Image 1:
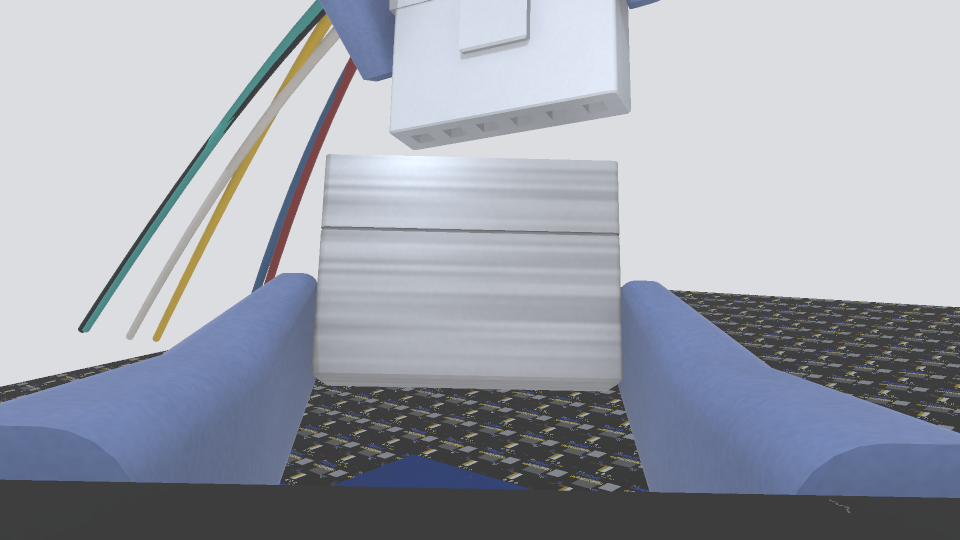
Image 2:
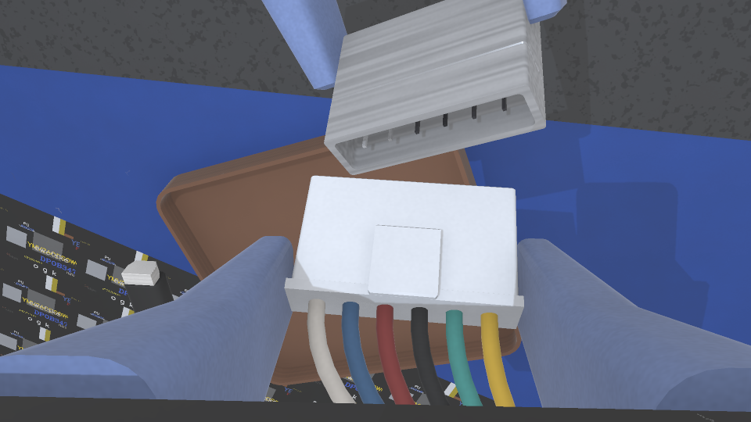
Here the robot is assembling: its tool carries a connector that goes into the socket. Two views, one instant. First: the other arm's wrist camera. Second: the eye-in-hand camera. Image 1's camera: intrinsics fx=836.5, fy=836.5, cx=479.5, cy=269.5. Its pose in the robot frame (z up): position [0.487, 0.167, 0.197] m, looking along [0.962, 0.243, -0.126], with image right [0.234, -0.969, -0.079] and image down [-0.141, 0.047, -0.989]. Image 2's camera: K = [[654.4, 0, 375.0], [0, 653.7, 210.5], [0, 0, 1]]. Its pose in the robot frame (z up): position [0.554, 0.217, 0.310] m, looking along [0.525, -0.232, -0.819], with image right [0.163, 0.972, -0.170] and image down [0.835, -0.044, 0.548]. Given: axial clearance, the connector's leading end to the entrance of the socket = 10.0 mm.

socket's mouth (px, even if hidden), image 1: [471, 172]
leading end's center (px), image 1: [505, 123]
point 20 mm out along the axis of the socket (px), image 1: [474, 53]
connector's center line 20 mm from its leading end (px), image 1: [507, 12]
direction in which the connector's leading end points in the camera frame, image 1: [-0.02, 0.97, -0.25]
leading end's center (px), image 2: [411, 193]
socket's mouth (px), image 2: [430, 134]
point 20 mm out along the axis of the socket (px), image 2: [424, 219]
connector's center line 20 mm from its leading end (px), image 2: [404, 284]
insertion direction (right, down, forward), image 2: [0.10, -0.82, 0.56]
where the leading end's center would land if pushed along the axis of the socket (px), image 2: [415, 153]
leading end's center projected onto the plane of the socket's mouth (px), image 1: [505, 182]
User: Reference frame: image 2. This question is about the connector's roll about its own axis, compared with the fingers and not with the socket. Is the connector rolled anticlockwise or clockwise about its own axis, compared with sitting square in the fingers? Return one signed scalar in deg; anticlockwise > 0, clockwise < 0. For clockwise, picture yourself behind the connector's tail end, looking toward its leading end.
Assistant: 0
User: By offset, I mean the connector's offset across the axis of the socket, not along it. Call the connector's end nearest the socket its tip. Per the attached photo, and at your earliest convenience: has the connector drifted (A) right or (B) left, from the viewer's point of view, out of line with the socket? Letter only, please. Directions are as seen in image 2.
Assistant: B
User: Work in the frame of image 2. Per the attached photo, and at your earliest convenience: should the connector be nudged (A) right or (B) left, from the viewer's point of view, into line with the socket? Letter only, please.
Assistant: A
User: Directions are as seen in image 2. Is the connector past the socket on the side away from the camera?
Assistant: Yes
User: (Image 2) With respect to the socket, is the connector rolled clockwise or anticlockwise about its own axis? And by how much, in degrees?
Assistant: clockwise, 26 degrees
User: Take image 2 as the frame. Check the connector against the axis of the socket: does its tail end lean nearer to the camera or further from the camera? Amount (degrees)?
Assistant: 0 degrees
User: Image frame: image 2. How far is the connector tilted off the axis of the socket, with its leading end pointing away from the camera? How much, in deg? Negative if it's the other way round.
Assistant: 0
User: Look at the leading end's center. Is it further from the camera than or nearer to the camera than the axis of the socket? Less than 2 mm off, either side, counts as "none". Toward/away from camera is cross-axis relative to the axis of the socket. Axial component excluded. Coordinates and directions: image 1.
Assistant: further
